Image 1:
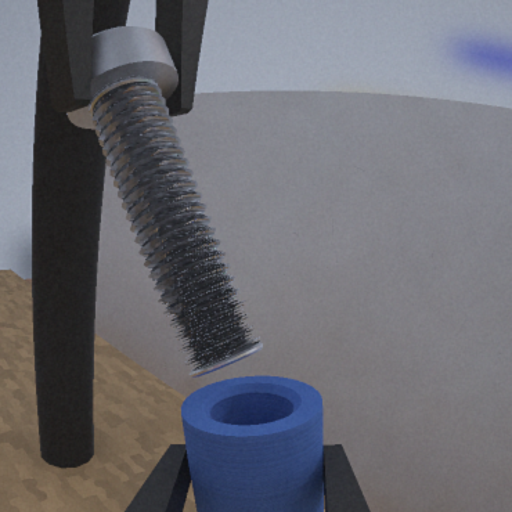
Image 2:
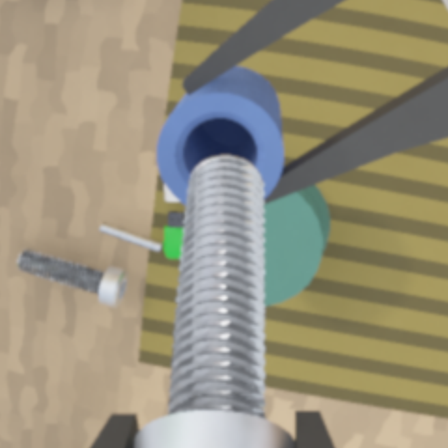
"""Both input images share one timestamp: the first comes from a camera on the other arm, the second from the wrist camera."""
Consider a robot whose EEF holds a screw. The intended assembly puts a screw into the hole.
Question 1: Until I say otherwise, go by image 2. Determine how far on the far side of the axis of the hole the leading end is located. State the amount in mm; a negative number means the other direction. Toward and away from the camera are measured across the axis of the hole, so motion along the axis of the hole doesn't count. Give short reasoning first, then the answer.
Image 2: leading end at (226, 182), hole at (219, 155)
Image 1: leading end at (227, 362), hole at (251, 402)
Let g be the gap along the axis, d the offset away from image 2's camera, and s the offset to the right in image 2
s ≈ 3.4 mm
In image 2 it looks 6.4 mm out along the axis: 0.27 g + 0.96 d - 0.03 s = 6.4
In image 1 it looks 9.9 mm out along the axis: 0.91 g + 0.34 d - 0.24 s = 9.9
Solving: g = 10.3 mm, d = 3.9 mm
Answer: 3.9

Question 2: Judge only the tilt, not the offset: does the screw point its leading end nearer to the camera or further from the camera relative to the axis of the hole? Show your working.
If it were straight, the screw would be seen about 18° from end-on
It's seen about 42° from end-on
Its tail end leans 42 - 18 = 24° further from the camera, so its leading end points nearer to the camera
Answer: nearer
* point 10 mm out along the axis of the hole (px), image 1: (248, 364)
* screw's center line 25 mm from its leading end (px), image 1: (188, 267)
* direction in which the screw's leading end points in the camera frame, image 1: [0.38, 0.92, 0.09]
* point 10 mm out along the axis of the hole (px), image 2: (216, 165)
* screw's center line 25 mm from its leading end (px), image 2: (222, 253)
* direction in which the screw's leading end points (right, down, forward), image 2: [-0.02, -0.79, 0.62]
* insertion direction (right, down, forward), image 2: [-0.01, -0.47, 0.88]
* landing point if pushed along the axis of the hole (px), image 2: (228, 171)
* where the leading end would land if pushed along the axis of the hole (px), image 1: (231, 401)

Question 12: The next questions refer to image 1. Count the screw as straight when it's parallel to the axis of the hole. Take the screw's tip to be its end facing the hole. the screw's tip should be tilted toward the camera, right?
no

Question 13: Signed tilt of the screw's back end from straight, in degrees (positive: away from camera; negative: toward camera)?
+16°

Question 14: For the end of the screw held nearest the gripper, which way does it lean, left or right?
left

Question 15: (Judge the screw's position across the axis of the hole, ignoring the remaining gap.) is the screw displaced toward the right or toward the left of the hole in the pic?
toward the left

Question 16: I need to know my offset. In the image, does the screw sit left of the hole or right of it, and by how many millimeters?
Left of it, 5.0 mm
